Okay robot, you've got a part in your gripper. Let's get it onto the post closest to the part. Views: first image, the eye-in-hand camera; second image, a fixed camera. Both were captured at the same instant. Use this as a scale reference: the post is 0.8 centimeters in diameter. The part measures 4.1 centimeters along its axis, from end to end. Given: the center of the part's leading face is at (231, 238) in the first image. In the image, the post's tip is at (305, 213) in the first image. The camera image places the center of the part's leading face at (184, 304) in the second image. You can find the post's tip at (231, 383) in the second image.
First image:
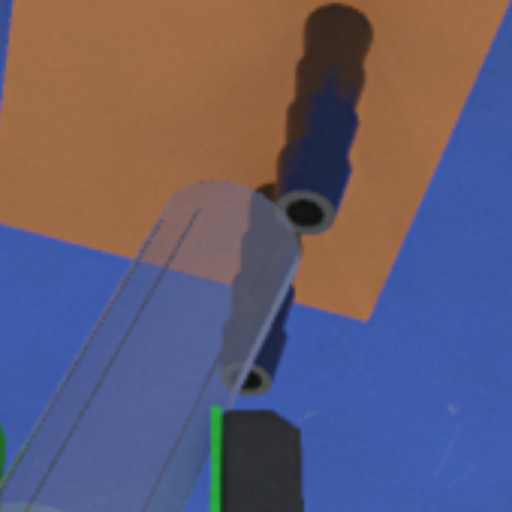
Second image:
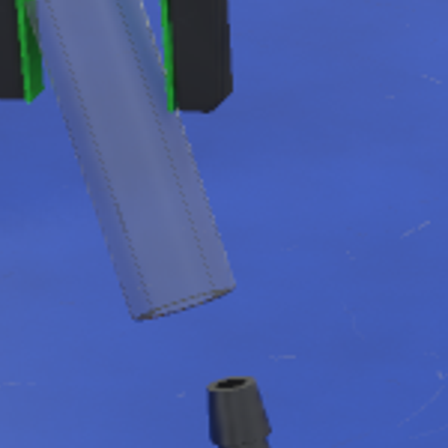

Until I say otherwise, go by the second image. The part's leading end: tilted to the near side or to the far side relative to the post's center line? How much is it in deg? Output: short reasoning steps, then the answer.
If it were straight, the part would be seen about 75° from end-on
It's seen about 84° from end-on
Its back end leans 84 - 75 = 9° to the far side, so its leading end points to the near side
So: 9° to the near side
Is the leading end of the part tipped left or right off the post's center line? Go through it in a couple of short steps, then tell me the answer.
Leading end at (184, 304)
30 mm back along its center line: (107, 75)
If it were straight, that would be at (138, 72)
The difference has a component of 31.1 px left
At about 8.12 px/mm, that's 31.1 / 8.12 = 3.8 mm
Its back end leans asin(3.8 / 30) = 7° that way, so its leading end points right
So: right
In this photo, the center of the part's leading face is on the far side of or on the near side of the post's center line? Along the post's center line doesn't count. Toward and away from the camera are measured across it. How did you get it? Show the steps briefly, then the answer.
The second image: leading end at (184, 304), post at (231, 383)
The first image: leading end at (231, 238), post at (305, 213)
Let g be the gap along the axis, d the offset away from the second image's camera, and s the offset to the right in the second image
s ≈ -3.8 mm
In the second image it looks 10.9 mm out along the axis: 0.96 g + 0.28 d = 10.9
In the first image it looks 3.6 mm out along the axis: 0.71 g - 0.63 d - 0.31 s = 3.6
Solving: g = 9.4 mm, d = 6.7 mm
So: far side
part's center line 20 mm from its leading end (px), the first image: (156, 378)
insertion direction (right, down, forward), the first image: [0.13, -0.79, 0.60]
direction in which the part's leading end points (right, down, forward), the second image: [0.28, 0.92, 0.26]
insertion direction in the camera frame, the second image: [0.12, 0.91, 0.39]
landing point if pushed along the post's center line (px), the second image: (198, 374)
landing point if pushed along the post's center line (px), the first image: (246, 170)
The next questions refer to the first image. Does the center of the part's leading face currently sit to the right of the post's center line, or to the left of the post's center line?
left
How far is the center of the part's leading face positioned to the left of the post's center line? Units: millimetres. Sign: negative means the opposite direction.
6.6
